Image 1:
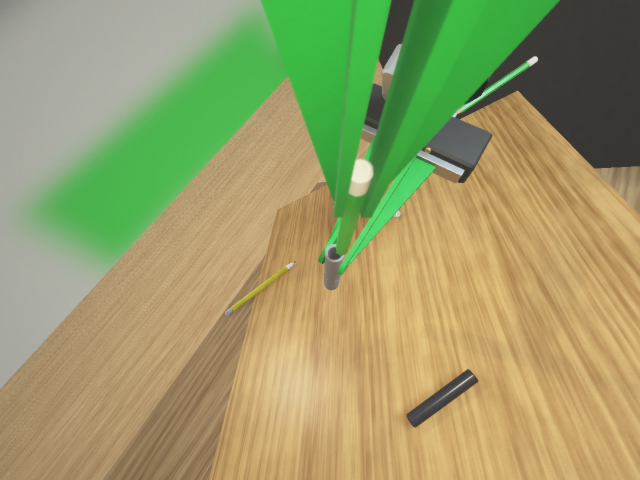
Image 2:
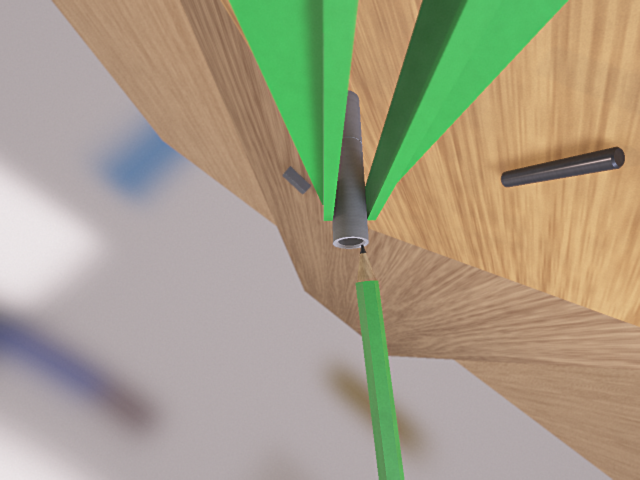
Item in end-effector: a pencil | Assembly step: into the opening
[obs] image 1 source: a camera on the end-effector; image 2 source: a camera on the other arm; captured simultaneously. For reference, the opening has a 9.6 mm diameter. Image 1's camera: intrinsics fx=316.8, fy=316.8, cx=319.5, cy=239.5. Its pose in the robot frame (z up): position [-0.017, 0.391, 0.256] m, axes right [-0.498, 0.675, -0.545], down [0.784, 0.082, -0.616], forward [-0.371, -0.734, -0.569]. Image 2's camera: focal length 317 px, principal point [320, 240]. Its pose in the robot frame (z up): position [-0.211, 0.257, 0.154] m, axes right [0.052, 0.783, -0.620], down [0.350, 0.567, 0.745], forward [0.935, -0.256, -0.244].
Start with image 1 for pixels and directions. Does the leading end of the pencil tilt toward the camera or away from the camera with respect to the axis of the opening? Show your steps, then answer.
If it were straight, the pencil would be seen about 23° from end-on
It's seen about 13° from end-on
Its rear end leans 23 - 13 = 10° toward the camera, so its leading end points away from the camera
Final answer: away
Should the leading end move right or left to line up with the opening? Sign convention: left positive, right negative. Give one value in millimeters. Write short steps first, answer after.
Leading end at [340, 254], opening at [334, 253]
Gap along the axis ≈ 1.0 mm
Pushed straight in, it lands at [340, 255]
Its miss has a component of 5.9 px right
Scale that way ≈ 1.44 px/mm
Offset = 5.9 / 1.44 = 4.1 mm
Final answer: +4.1
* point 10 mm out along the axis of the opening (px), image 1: [335, 247]
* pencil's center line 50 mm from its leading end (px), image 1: [345, 234]
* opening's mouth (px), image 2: [350, 243]
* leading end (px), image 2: [362, 244]
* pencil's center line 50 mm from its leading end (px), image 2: [379, 386]
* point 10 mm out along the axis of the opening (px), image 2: [352, 268]
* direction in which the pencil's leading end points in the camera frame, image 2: [-0.10, -0.98, 0.20]
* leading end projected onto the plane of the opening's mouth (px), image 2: [362, 242]
